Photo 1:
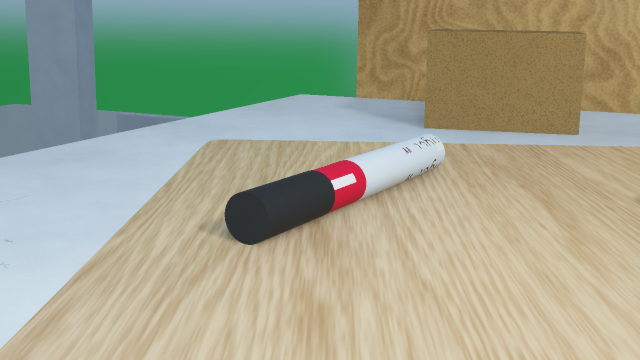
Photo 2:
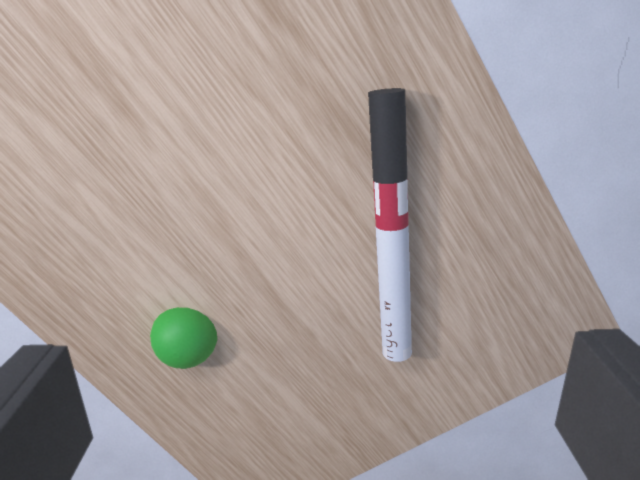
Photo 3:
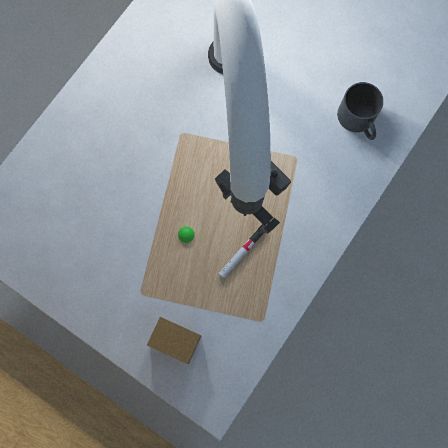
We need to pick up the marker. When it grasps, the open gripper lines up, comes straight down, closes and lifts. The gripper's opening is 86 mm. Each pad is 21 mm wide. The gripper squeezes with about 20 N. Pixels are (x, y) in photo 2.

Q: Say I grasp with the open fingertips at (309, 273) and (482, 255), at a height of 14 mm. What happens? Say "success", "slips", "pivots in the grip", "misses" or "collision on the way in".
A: slips
